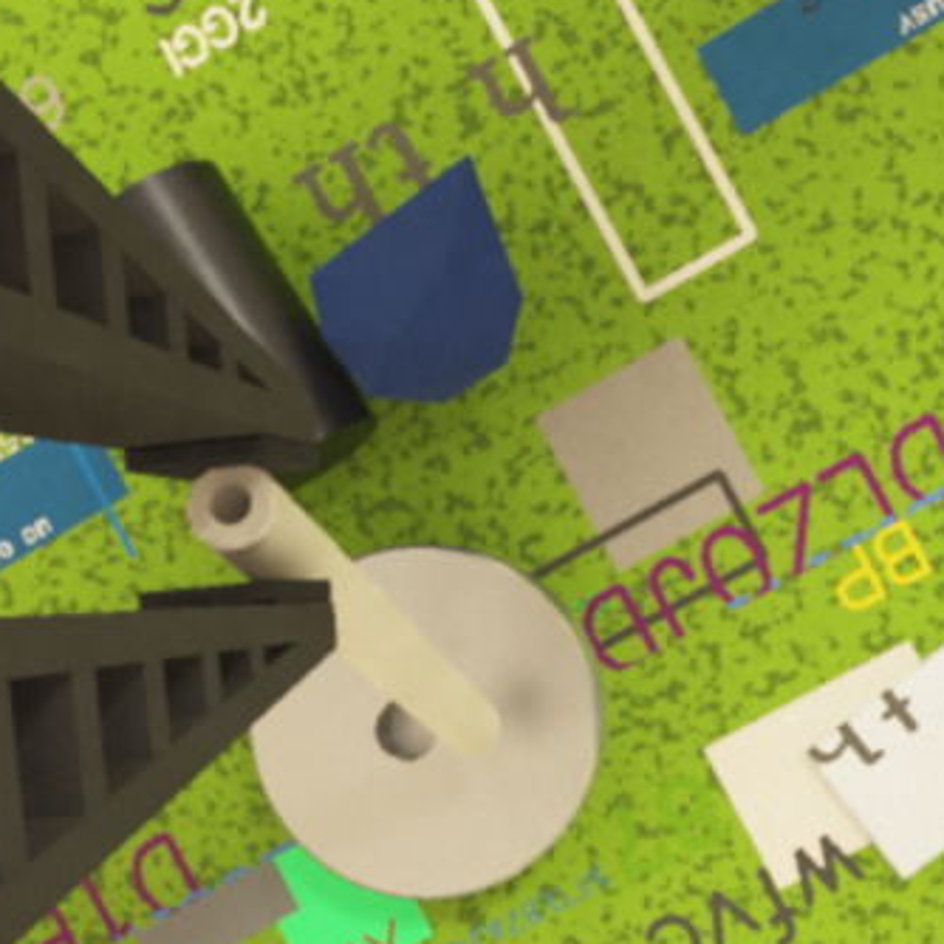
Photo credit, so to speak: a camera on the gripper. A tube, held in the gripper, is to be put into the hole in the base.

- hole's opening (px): [405, 729]

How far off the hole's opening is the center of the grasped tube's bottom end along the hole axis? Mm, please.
Unclear when looking along the axis: about 17 to 47 mm. A side view would help.
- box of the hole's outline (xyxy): [374, 698, 436, 760]

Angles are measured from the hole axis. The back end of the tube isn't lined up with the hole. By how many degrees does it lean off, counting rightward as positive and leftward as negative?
-2°

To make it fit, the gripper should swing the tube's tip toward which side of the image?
Left

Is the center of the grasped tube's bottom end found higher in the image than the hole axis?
yes

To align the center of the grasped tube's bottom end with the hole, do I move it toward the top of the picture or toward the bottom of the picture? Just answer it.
down
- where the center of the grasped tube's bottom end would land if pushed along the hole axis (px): [495, 716]

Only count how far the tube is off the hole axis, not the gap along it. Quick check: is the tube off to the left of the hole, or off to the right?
It's off to the right.

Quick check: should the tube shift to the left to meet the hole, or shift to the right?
It should shift to the left.

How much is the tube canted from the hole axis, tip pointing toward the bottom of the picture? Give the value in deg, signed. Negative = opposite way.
+16

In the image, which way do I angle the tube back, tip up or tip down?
Tip up
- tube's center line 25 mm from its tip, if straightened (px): [437, 742]
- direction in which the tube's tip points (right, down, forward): [0.16, 0.21, 0.96]
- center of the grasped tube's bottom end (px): [471, 726]
